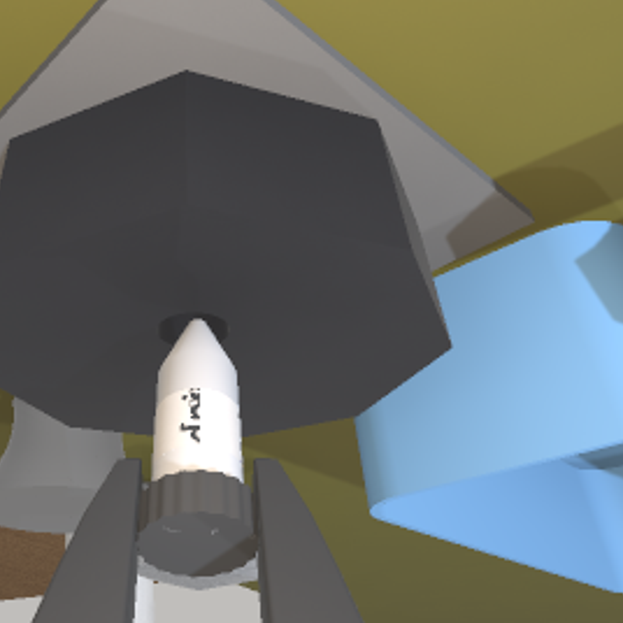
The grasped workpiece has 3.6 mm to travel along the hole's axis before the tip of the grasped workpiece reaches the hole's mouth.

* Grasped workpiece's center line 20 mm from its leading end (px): [197, 402]
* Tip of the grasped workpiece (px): [197, 325]
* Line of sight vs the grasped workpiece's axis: 46°
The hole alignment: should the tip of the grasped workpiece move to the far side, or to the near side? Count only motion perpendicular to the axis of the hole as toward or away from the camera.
Far side
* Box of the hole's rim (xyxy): [156, 312, 229, 347]
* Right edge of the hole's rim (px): [230, 330]
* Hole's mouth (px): [193, 330]
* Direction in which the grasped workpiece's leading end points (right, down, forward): [0.00, -0.56, 0.83]
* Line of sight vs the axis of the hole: 62°
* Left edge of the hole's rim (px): [156, 331]
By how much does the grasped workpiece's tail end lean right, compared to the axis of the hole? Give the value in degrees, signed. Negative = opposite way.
-1
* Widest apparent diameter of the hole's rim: 73 px
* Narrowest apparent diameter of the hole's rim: 35 px
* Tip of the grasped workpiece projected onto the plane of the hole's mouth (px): [197, 311]
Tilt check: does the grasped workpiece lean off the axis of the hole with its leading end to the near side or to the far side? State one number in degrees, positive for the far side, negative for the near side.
16
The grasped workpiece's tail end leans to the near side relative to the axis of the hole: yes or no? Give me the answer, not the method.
Yes
